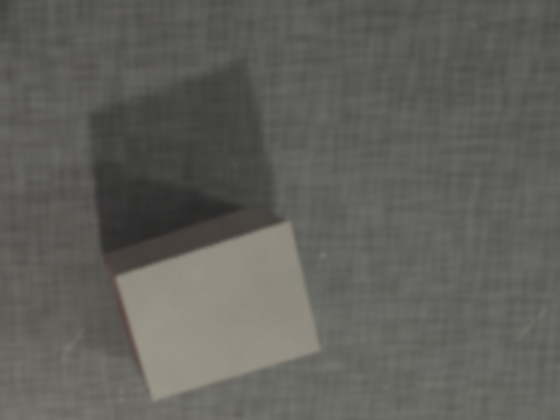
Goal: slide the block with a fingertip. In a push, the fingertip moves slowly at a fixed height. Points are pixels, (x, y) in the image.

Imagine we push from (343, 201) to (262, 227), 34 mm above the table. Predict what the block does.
It slides, and turns counterclockwise by about 15° (seen from above).

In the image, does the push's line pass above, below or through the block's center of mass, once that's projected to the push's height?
Above it

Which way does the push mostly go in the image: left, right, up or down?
left
